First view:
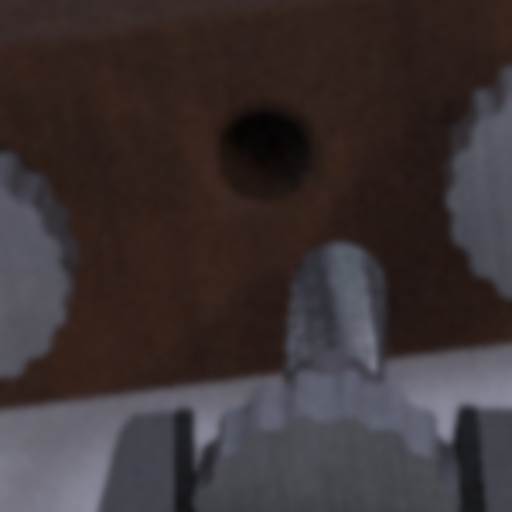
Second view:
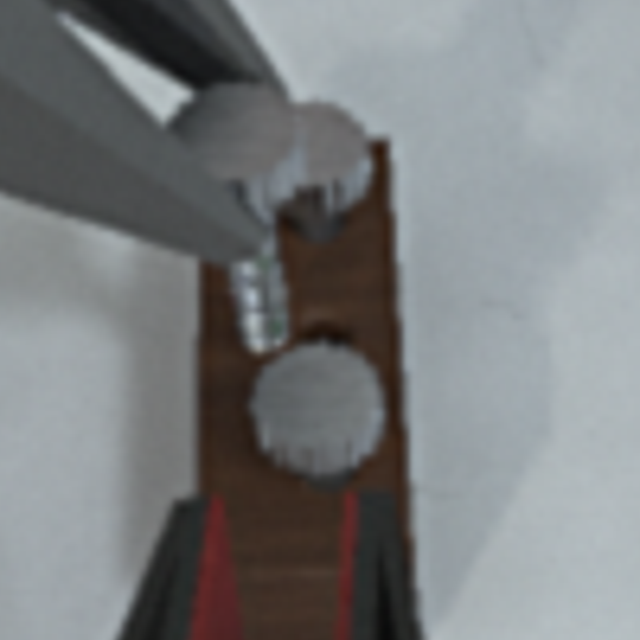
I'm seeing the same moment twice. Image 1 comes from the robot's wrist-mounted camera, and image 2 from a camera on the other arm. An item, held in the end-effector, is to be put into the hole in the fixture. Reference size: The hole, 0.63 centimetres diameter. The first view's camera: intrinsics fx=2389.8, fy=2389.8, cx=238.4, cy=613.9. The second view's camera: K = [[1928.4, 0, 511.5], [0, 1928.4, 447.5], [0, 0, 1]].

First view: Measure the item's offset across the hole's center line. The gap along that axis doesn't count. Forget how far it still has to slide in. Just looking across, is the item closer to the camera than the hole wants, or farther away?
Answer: farther away
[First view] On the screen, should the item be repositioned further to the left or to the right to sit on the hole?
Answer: It should be repositioned further to the left.
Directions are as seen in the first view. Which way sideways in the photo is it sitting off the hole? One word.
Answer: right
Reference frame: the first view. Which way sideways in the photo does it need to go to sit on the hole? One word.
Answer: left
